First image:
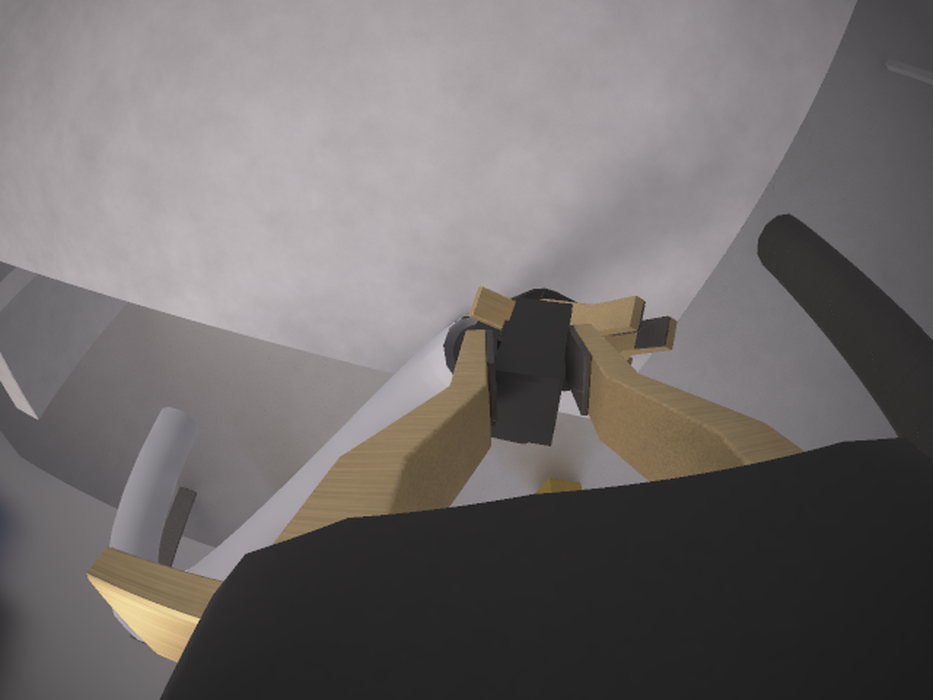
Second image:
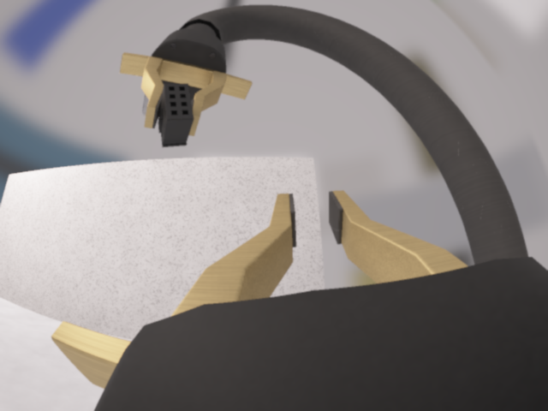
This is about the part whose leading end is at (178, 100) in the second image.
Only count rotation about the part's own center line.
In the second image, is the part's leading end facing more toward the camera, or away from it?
Toward
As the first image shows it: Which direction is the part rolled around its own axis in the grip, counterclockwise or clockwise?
Clockwise
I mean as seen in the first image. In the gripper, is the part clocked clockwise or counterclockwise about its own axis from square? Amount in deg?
17° clockwise
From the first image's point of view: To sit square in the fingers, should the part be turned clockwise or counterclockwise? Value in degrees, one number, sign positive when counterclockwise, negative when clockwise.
17
